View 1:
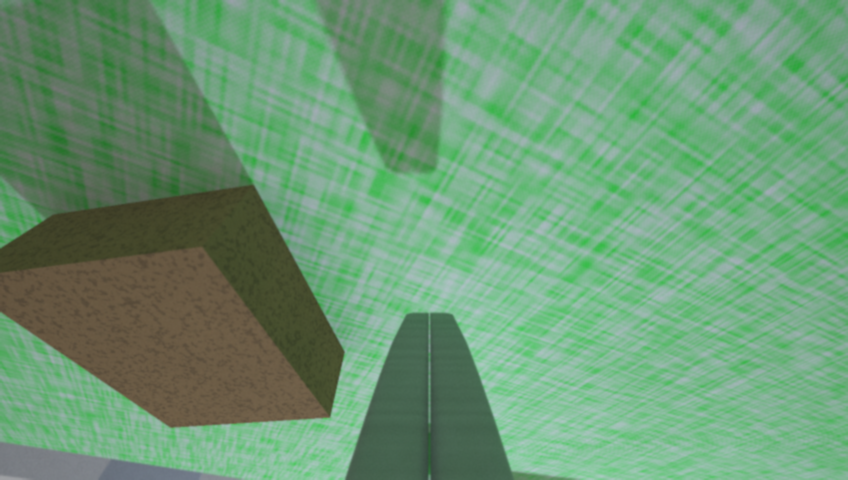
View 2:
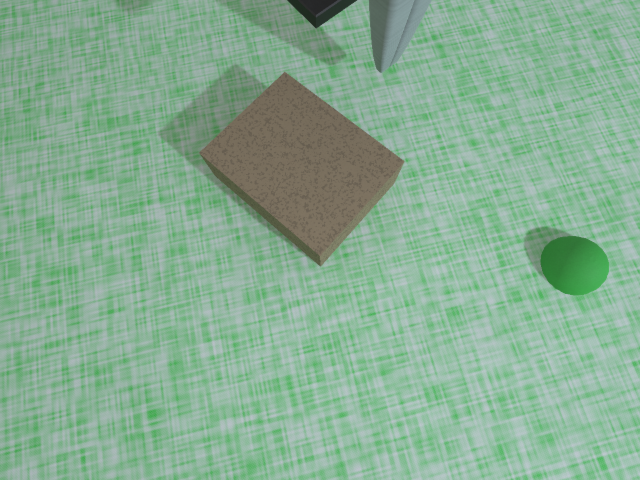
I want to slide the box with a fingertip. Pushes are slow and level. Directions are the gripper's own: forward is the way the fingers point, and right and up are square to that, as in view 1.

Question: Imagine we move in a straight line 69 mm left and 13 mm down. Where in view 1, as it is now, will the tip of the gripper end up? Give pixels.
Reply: (228, 338)

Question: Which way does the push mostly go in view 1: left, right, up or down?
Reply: left

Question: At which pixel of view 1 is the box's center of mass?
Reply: (205, 326)

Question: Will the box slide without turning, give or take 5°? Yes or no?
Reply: Yes

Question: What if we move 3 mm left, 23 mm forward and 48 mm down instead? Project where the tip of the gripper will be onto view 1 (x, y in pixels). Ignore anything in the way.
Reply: (421, 340)

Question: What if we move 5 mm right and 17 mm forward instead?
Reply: (442, 277)

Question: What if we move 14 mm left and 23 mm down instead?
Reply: (390, 357)
